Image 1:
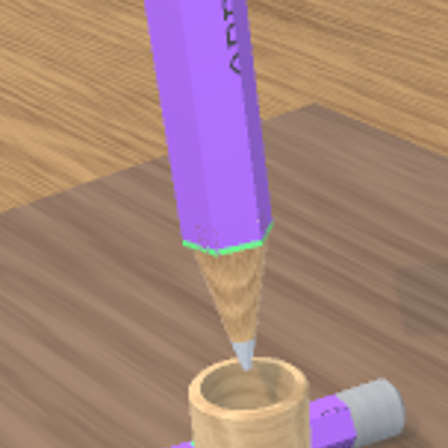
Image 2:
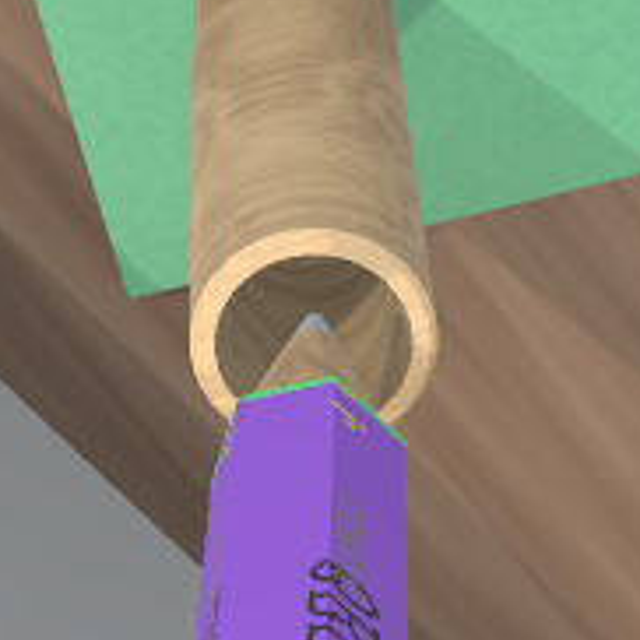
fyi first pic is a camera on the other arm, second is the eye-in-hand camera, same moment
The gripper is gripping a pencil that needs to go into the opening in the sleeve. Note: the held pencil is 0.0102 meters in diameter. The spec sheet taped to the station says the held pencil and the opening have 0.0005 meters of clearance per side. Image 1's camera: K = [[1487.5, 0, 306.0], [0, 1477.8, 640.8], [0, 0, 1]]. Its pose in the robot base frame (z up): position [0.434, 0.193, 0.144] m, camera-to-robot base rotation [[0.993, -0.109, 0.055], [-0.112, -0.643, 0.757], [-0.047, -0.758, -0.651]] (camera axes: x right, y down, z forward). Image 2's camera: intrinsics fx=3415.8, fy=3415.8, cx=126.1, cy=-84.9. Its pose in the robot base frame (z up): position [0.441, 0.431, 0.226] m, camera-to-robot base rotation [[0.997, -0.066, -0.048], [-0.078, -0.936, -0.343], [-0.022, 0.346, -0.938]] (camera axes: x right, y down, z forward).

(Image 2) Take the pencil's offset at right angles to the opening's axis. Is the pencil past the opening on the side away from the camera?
No

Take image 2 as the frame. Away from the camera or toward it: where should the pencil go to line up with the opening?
Away from it

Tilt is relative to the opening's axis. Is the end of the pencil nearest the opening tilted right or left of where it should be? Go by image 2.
right

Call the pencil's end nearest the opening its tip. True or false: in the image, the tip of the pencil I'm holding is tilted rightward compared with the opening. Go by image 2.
True

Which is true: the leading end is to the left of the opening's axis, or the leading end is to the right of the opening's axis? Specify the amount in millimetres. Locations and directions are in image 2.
0 mm

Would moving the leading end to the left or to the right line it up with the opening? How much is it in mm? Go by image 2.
0 mm

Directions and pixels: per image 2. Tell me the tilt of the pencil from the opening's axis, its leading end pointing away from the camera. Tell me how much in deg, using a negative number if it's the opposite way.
+2

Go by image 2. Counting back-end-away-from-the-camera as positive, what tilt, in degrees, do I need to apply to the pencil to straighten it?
2 degrees
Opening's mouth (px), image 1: x=247, y=385
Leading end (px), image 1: x=246, y=367
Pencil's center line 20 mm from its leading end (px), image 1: x=224, y=204
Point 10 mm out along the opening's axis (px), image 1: x=241, y=307
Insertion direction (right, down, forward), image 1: [0.05, 0.76, 0.65]
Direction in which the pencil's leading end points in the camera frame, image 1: [0.10, 0.77, 0.63]
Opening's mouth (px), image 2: x=313, y=344
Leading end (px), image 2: x=314, y=321
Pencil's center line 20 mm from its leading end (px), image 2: x=306, y=496
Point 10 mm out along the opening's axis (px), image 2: x=319, y=432
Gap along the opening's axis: 1 mm
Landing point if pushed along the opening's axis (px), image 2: x=314, y=312
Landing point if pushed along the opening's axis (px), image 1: x=247, y=376
